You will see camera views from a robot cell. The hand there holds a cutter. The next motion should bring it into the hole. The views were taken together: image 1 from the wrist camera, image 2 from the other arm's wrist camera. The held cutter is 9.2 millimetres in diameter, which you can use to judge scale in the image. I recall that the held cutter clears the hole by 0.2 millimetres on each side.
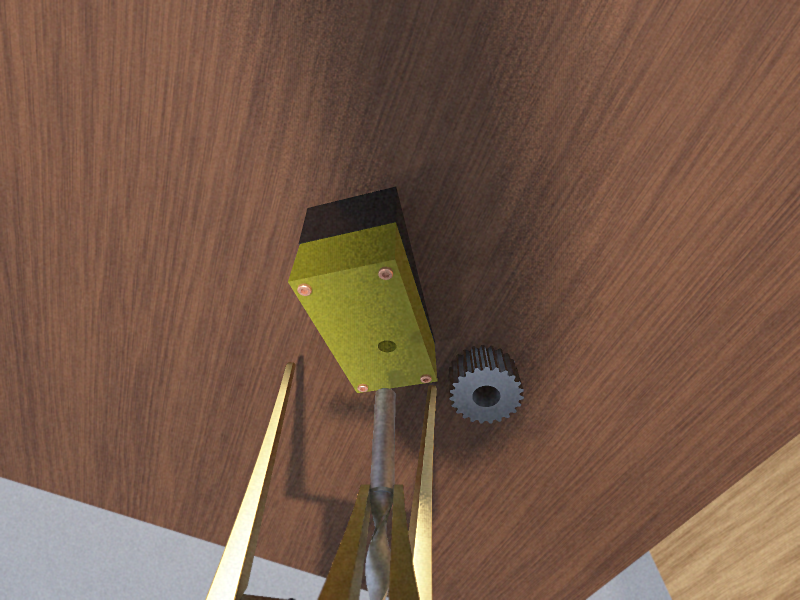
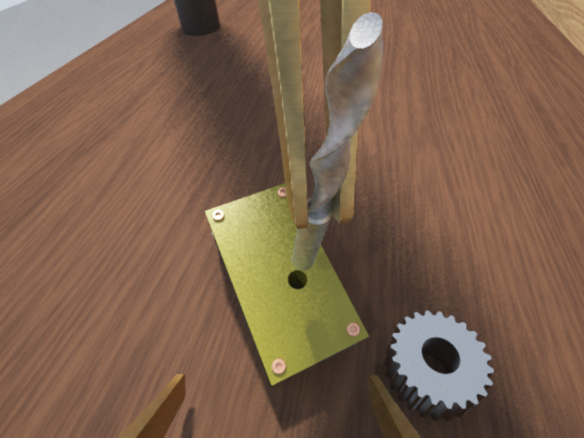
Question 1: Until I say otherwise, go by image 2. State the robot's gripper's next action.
It's lined up and straight, so slide it straight in.
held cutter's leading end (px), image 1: [385, 392]
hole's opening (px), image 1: [387, 346]
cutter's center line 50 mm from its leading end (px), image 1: [381, 511]
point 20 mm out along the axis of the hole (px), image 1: [386, 379]
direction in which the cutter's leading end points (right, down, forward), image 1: [0.00, -0.70, 0.72]
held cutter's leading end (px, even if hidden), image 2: [302, 260]
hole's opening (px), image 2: [297, 279]
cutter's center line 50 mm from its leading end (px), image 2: [320, 198]
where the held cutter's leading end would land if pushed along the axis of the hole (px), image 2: [297, 279]
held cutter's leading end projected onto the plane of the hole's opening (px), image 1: [387, 346]
